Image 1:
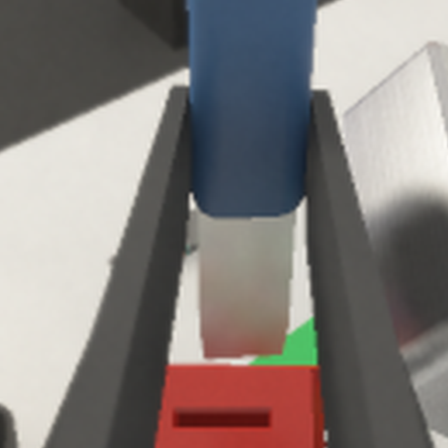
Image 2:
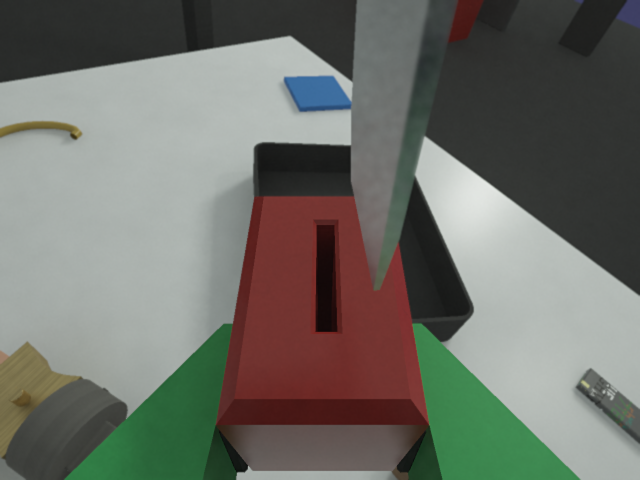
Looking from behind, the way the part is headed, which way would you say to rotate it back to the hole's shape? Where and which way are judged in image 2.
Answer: Clockwise.
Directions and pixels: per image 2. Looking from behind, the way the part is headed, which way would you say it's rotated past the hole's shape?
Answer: Counterclockwise.
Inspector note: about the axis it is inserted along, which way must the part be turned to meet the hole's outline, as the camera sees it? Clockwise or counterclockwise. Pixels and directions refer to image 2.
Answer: clockwise
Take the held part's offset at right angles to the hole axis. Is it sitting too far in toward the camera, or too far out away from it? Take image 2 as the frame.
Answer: Too far in toward the camera
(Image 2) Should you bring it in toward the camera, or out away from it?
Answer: Out away from it
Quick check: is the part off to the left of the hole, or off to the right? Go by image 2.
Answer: It's off to the right.
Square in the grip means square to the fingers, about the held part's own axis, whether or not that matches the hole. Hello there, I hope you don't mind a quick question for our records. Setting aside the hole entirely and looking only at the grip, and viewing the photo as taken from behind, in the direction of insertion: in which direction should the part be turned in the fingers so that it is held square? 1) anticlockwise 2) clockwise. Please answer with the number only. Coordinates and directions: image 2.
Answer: 2
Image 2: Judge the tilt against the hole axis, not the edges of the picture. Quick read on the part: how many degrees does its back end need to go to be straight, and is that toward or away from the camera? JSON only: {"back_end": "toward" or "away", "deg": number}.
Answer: {"back_end": "away", "deg": 2.7}
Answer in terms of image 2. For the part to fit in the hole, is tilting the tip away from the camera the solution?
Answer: No
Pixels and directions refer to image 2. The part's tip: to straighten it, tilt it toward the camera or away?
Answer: Toward, by 2.7°.
